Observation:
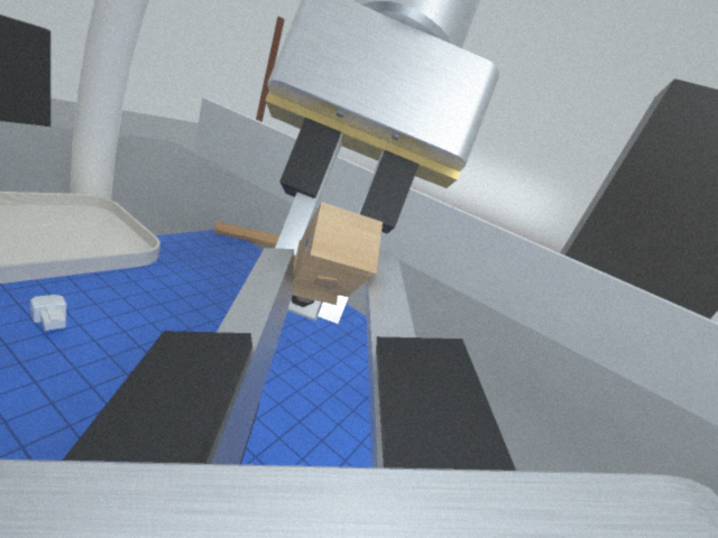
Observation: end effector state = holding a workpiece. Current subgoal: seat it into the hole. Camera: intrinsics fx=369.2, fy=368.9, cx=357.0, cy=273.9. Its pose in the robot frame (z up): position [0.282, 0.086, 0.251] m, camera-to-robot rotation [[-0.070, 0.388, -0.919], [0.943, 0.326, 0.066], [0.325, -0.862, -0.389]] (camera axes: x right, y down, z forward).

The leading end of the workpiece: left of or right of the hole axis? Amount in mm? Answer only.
Right, 1.7 mm
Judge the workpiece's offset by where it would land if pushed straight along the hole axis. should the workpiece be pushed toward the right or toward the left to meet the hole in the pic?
toward the left
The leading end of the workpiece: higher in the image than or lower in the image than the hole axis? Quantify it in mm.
Lower, 0.5 mm
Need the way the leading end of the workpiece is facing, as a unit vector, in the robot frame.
[-0.64, -0.18, -0.74]
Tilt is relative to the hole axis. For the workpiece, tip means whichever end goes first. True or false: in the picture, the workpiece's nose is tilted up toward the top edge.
False
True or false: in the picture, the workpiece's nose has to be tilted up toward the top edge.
True
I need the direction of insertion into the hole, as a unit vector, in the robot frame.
[-0.86, 0.00, -0.52]
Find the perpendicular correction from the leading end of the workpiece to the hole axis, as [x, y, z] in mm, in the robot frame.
[0.1, -1.8, -0.1]
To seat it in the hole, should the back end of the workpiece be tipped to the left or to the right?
left
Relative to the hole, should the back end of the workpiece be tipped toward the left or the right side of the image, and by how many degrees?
Toward the left side, 15 degrees
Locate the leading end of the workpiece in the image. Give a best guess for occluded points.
[305, 291]
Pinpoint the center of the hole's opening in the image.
[303, 292]
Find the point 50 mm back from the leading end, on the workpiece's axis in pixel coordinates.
[334, 254]
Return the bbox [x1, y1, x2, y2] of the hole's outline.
[289, 279, 316, 305]
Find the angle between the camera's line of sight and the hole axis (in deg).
4°
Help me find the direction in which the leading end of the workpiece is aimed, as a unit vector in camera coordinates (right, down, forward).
[-0.36, 0.33, 0.87]
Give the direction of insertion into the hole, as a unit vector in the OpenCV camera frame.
[-0.11, 0.11, 0.99]
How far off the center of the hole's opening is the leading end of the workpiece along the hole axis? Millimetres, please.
Hard to tell when looking along the axis: about 11 to 33 mm. A side view would help.
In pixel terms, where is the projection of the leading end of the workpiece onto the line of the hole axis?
[301, 290]
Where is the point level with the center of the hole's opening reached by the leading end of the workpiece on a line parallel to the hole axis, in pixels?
[306, 293]
